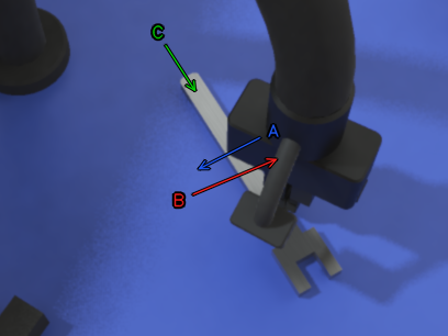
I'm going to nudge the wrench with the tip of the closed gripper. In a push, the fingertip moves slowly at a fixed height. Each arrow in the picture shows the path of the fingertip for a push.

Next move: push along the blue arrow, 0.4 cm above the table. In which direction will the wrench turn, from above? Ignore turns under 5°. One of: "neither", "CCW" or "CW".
CCW
